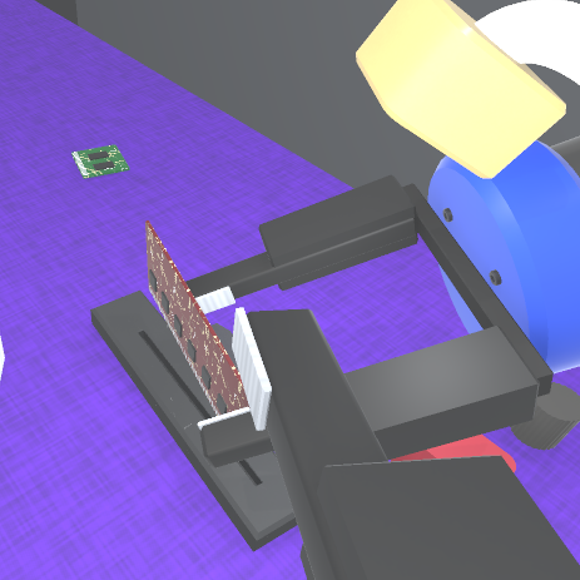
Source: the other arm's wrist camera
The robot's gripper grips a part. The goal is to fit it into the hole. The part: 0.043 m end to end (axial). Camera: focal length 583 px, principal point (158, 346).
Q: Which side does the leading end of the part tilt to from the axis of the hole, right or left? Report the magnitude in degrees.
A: 1 deg right
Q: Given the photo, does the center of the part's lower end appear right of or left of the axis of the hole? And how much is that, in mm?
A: 2.2 mm left
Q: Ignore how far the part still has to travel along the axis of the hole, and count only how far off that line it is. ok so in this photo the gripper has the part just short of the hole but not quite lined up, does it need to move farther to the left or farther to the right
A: farther to the right
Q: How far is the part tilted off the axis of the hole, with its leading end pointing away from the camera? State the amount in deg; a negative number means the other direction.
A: 6
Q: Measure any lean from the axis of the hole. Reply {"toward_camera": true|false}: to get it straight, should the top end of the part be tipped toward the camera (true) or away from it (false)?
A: {"toward_camera": false}
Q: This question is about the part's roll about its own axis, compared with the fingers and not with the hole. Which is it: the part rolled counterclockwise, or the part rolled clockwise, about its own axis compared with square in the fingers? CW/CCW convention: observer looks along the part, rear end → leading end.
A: Counterclockwise
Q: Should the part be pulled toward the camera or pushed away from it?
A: pulled
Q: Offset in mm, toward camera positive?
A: -8.1 mm
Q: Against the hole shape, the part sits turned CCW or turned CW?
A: CW
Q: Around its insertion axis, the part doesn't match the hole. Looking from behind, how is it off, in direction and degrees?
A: Clockwise by 8°
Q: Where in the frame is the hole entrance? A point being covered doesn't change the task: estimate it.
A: (193, 399)
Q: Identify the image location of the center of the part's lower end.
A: (191, 364)
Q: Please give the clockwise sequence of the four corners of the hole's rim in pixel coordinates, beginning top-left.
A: (138, 333), (144, 330), (260, 480), (254, 483)
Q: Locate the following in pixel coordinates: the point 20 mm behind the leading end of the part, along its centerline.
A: (192, 336)
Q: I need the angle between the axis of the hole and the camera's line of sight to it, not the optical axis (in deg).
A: 37
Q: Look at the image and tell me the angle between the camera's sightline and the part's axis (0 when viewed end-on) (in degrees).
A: 34
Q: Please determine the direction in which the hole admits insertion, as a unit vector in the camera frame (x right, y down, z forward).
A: [0.00, 0.67, 0.75]
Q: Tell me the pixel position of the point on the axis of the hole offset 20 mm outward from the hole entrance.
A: (195, 370)
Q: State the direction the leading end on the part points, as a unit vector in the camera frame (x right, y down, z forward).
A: [0.02, 0.58, 0.81]
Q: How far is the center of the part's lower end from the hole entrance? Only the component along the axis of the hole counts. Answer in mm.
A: 14.3 mm
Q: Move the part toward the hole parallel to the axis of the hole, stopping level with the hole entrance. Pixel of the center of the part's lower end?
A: (189, 384)
